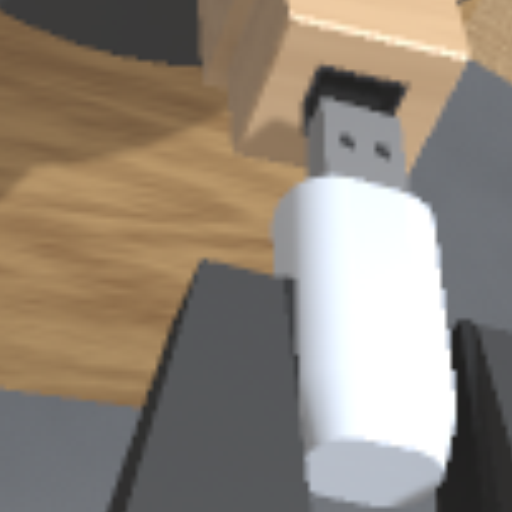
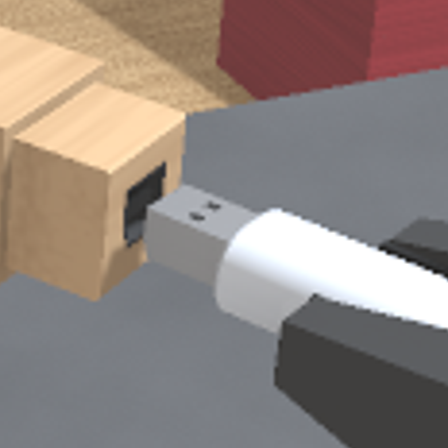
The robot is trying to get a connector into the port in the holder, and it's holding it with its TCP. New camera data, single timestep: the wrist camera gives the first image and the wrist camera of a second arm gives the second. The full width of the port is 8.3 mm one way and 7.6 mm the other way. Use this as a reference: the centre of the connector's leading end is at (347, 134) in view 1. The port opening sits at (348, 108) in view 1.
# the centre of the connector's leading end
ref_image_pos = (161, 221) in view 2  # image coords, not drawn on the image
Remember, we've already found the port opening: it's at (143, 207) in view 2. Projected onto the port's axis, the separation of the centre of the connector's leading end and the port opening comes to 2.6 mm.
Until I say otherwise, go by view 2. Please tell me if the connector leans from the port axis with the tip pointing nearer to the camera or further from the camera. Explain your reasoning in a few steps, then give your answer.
If it were straight, the connector would be seen about 66° from end-on
It's seen about 64° from end-on
Its back end leans 66 - 64 = 2° nearer to the camera, so its tip points further from the camera
Answer: Further
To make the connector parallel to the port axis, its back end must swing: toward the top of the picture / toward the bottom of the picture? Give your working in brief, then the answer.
Tip at (161, 221)
20 mm back along its center line: (305, 282)
If it were straight, that would be at (310, 276)
The difference has a component of 7.5 px toward the bottom of the picture
At about 8.75 px/mm, that's 7.5 / 8.75 = 0.9 mm
Its back end leans asin(0.9 / 20) = 3° that way, so its tip points toward the top of the picture
Answer: Up
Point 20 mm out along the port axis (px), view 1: (373, 256)
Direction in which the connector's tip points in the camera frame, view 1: [-0.02, -0.77, 0.64]
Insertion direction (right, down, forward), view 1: [-0.08, -0.77, 0.64]
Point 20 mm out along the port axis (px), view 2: (292, 261)
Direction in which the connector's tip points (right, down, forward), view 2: [-0.82, -0.31, 0.48]
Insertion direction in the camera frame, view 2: [-0.86, -0.28, 0.44]
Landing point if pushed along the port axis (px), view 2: (142, 215)
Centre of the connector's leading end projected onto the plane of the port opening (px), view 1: (344, 116)
